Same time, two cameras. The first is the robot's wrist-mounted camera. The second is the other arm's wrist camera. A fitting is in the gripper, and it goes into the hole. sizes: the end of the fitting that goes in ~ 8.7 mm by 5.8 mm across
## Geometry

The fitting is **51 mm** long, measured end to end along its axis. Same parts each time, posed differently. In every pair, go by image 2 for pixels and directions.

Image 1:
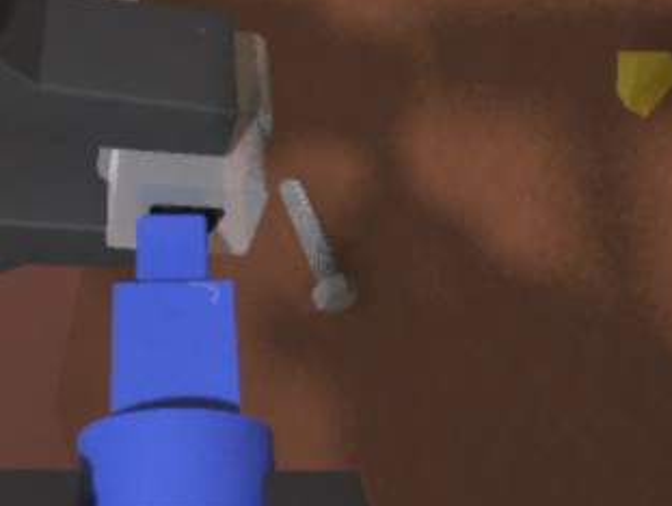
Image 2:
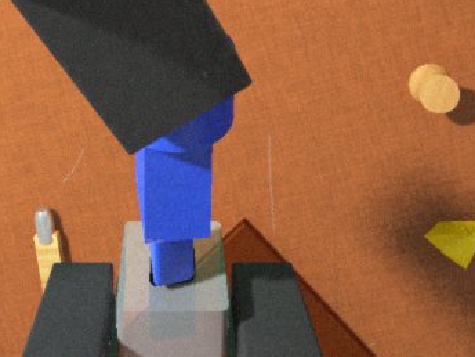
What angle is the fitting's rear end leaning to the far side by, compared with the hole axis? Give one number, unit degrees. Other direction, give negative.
0.3
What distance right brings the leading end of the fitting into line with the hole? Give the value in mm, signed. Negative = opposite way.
0.3

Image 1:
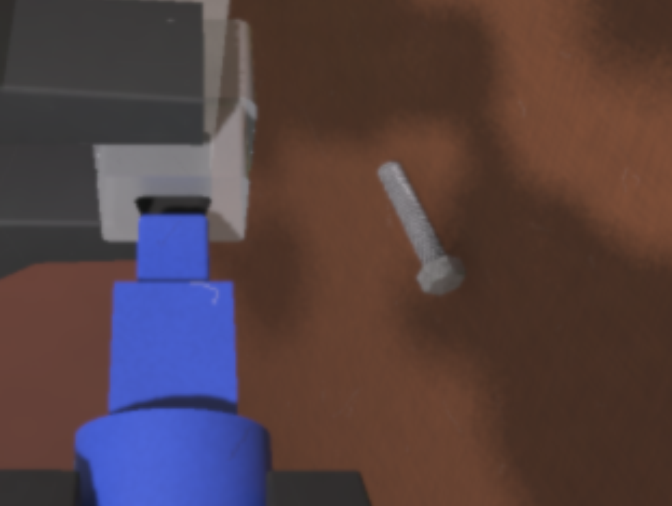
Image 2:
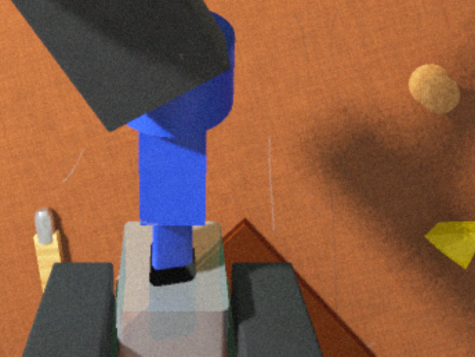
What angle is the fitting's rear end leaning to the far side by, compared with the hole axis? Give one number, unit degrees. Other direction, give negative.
0.0
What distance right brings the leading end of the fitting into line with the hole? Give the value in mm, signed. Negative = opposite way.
0.0

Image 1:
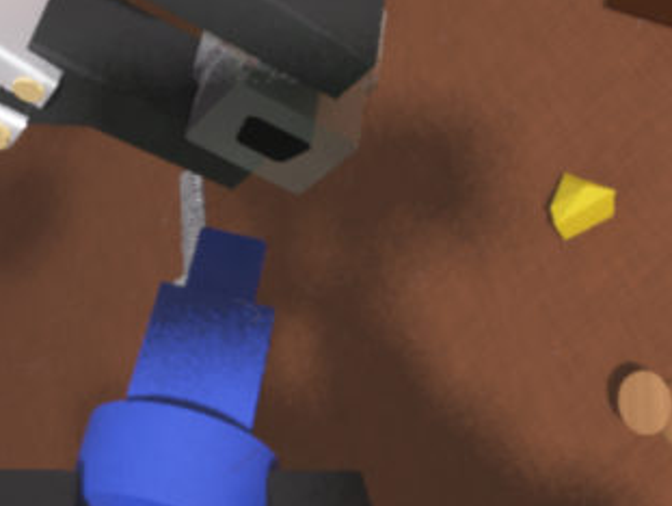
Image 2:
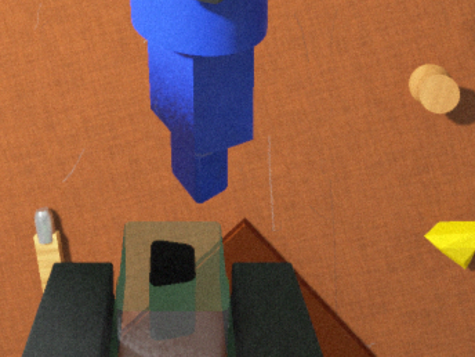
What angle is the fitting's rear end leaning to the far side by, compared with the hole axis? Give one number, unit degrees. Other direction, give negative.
-2.3
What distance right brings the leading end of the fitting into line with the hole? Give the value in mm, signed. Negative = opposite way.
-4.2
